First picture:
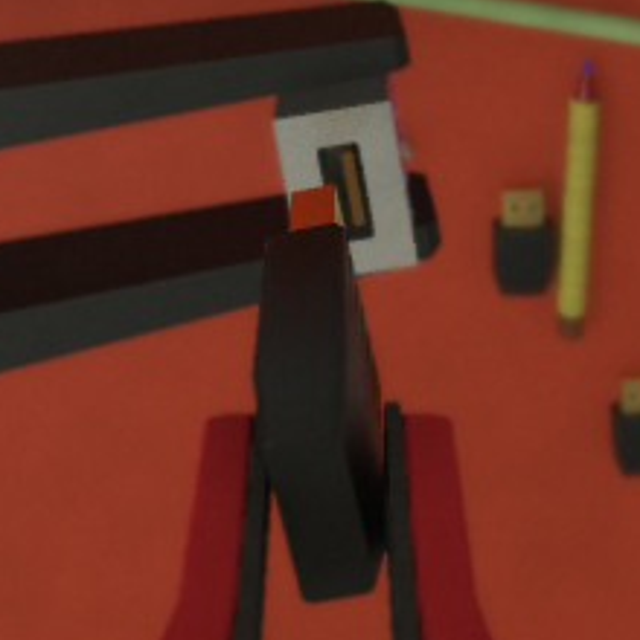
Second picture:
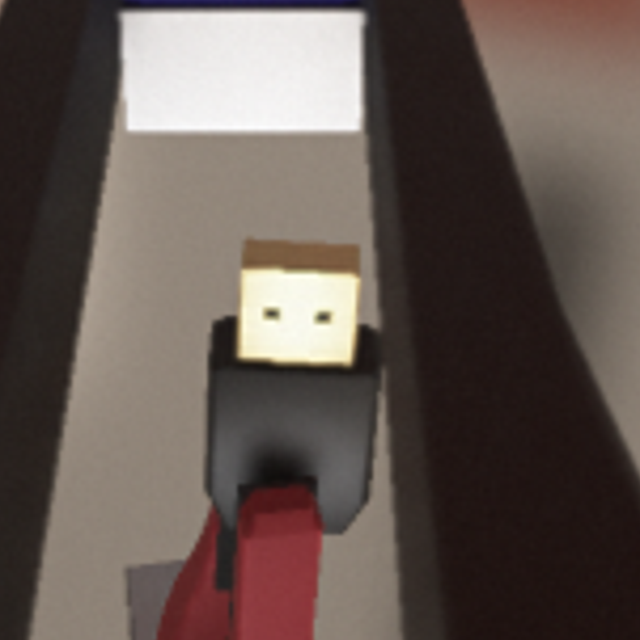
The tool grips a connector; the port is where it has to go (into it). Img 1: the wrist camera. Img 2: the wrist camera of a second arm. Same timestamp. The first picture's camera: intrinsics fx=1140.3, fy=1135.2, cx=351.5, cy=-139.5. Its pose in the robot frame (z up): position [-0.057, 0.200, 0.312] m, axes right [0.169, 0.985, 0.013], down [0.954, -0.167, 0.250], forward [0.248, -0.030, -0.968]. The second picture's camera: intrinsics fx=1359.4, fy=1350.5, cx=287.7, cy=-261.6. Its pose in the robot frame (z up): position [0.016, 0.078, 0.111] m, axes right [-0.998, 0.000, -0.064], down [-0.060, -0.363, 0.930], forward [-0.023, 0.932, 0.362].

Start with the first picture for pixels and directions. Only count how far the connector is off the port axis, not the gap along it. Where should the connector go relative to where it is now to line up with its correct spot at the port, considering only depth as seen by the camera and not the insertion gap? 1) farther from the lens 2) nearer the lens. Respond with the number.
1

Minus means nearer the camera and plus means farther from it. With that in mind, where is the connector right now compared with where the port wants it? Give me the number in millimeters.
-5.2 mm

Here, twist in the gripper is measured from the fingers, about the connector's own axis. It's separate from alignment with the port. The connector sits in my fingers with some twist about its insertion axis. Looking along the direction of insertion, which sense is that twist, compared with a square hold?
Counterclockwise

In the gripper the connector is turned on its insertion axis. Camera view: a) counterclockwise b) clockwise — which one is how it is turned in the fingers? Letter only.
a

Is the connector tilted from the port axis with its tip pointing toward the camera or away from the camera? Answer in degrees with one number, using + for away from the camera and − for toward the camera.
-3

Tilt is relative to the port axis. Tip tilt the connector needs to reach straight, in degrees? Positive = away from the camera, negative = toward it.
+3°

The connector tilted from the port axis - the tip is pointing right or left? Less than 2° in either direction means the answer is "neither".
neither

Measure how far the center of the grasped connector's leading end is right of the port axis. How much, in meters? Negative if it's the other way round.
-0.0023
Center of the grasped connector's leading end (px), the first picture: (324, 238)
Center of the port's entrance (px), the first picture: (346, 193)
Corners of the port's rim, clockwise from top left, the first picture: (315, 148), (358, 141), (376, 237), (334, 244)
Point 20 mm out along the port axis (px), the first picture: (346, 286)
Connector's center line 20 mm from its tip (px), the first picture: (323, 369)
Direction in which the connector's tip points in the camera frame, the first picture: [-0.02, -0.23, 0.97]
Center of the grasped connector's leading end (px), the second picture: (301, 255)
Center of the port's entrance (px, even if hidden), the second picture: (245, 86)
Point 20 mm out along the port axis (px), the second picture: (247, 248)
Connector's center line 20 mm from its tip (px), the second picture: (292, 401)
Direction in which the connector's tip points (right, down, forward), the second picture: [0.05, -0.93, -0.37]
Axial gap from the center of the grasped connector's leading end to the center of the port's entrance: 0.0198 m
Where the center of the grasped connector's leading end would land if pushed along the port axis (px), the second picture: (302, 94)
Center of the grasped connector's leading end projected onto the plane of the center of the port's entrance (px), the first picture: (327, 153)
